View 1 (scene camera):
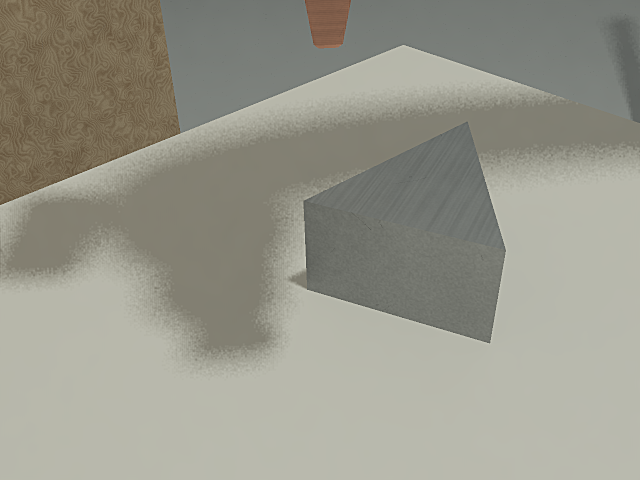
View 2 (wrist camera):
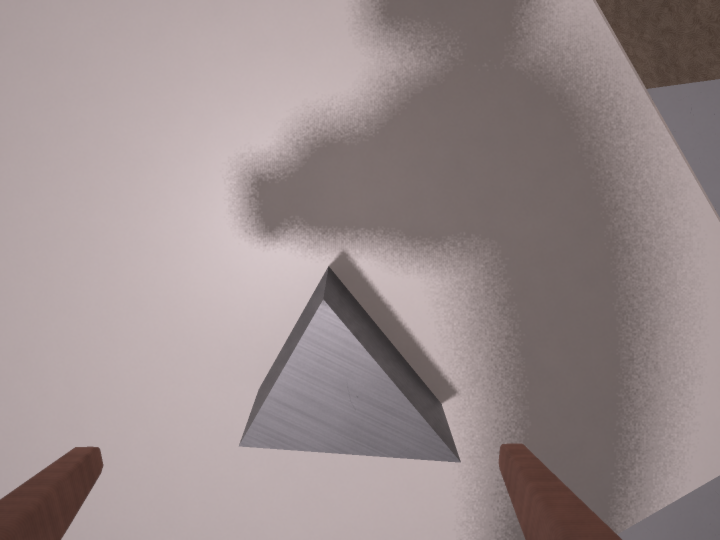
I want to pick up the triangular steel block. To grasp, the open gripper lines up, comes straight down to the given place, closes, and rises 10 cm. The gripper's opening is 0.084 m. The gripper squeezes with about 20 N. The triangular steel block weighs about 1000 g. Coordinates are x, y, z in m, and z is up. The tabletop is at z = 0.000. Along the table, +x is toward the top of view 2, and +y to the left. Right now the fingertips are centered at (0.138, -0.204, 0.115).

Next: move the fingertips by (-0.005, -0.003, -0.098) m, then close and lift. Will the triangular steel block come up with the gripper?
No.
